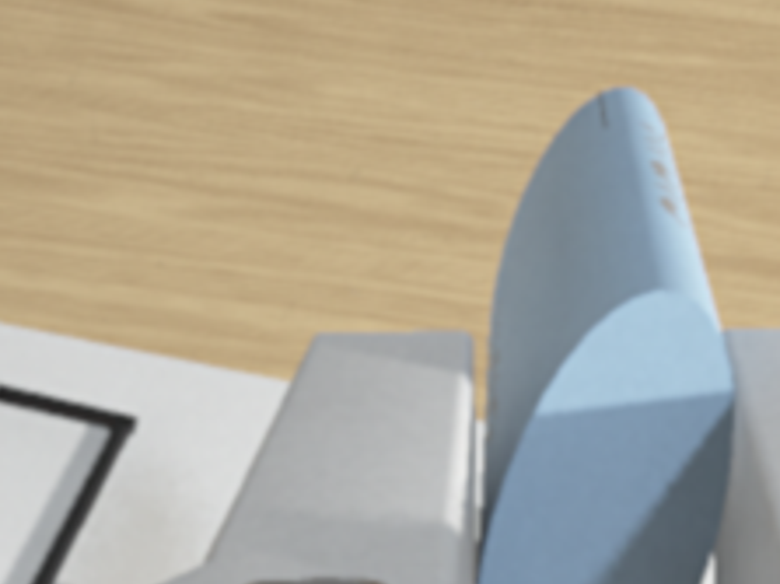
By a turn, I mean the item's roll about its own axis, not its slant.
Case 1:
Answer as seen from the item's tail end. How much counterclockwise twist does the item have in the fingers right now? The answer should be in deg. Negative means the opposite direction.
-16
